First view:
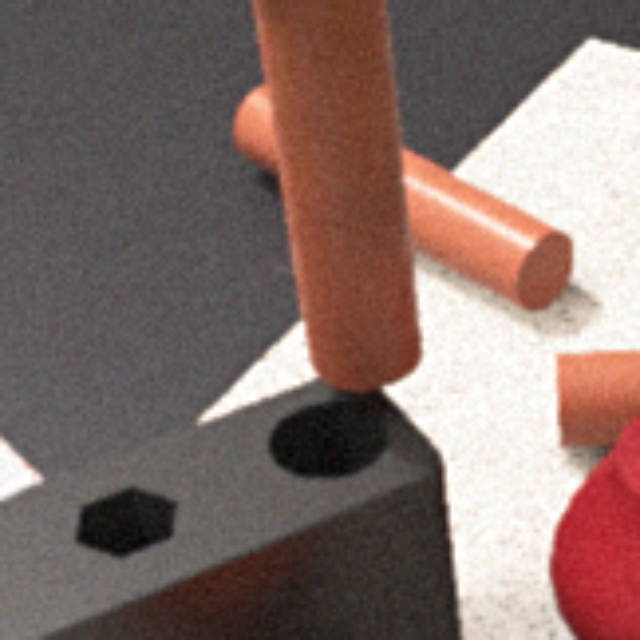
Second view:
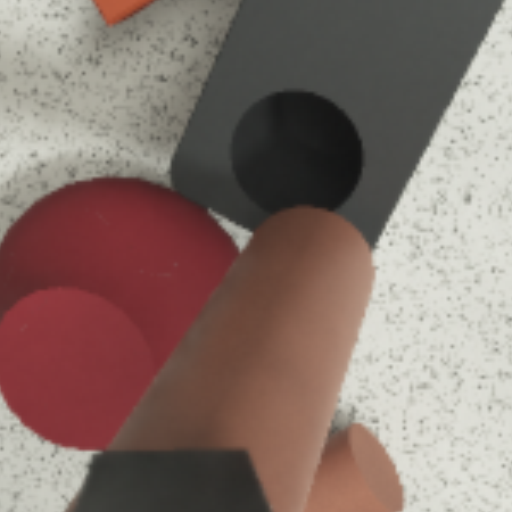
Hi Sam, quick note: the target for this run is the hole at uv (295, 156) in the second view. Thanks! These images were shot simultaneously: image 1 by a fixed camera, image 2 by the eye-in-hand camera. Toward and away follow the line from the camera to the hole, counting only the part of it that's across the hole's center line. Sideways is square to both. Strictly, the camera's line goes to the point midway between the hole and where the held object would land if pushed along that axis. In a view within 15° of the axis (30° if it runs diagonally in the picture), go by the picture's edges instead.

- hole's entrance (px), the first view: (329, 440)
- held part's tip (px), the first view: (366, 355)
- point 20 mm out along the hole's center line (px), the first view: (317, 367)
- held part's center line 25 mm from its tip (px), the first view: (354, 261)
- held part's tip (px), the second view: (308, 269)
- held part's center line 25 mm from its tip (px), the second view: (284, 320)
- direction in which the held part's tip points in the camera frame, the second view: [0.28, -0.23, 0.93]
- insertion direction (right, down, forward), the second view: [0.28, -0.23, 0.93]
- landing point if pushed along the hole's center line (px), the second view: (315, 255)
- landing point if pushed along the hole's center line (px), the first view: (370, 384)
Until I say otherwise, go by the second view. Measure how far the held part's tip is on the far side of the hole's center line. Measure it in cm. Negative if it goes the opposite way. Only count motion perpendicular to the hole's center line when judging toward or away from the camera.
1.58
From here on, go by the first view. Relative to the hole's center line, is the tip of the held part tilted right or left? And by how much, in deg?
0°
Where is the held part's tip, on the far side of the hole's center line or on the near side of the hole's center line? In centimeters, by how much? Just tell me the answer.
1.75 cm to the far side
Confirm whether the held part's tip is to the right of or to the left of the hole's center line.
right
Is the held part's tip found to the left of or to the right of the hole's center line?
right
